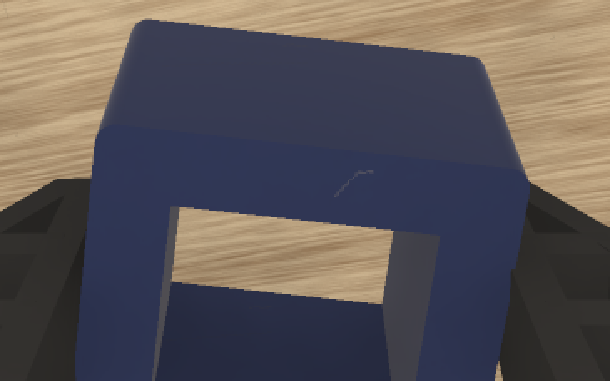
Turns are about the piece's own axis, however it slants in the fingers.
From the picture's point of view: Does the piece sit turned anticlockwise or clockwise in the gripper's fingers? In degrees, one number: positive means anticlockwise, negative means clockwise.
-7
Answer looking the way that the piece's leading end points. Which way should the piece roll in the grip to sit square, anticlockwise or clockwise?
Anticlockwise
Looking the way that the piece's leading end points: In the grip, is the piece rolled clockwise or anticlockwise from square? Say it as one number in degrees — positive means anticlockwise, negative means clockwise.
-7
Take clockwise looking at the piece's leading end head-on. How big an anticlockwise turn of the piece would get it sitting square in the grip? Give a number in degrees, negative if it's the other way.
-7
